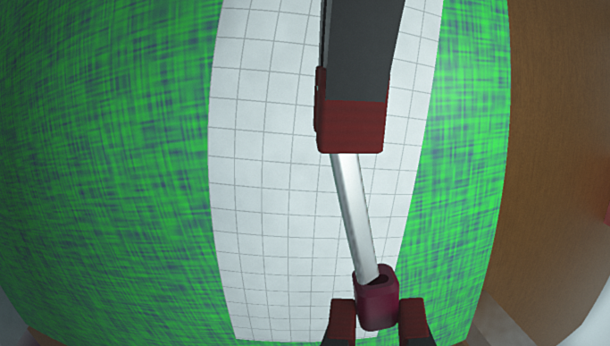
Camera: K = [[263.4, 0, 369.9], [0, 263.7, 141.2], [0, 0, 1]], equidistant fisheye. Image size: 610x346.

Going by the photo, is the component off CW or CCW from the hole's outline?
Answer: It's off 25.8° CCW.

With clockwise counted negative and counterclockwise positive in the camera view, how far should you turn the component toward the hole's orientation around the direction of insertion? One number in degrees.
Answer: -25.8°

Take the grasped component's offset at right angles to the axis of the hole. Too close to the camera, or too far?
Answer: Too close.

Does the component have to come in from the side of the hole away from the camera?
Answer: No

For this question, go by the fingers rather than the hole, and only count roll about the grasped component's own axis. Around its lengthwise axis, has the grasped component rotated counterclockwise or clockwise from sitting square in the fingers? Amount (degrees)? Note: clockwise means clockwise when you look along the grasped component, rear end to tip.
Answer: 24.7° counterclockwise

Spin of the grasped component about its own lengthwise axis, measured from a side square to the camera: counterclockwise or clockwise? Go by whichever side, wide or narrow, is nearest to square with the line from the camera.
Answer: counterclockwise

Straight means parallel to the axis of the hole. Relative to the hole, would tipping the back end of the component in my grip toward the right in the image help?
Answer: Yes

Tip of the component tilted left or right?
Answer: Right

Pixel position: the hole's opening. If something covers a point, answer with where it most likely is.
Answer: (376, 279)

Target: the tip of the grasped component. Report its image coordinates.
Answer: (368, 277)

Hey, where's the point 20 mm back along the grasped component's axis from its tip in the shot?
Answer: (358, 231)

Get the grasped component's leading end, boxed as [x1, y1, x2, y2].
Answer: [357, 270, 378, 284]

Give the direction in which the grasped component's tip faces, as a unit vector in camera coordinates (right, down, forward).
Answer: [0.14, 0.96, 0.26]

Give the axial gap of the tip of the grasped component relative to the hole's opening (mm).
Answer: 6.0

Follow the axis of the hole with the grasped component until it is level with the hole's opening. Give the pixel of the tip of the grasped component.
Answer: (369, 288)

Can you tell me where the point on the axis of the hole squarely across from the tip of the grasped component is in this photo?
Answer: (376, 268)
